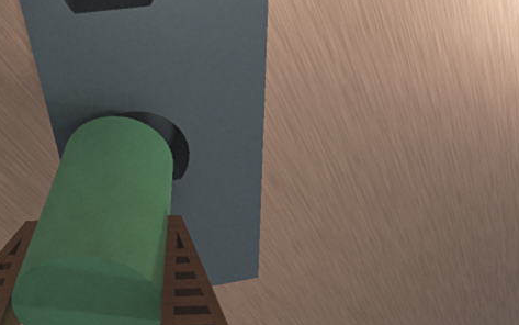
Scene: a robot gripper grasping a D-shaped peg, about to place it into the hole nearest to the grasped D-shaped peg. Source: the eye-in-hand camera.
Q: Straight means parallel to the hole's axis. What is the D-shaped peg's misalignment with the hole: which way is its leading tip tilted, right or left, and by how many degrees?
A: Right, 10.6 degrees
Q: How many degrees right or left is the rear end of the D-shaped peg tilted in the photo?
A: 10.6° left.
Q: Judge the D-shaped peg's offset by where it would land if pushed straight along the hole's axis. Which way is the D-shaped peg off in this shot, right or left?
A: It's off to the left.
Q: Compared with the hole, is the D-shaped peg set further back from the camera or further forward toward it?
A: Further forward
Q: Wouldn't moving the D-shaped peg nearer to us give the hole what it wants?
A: No
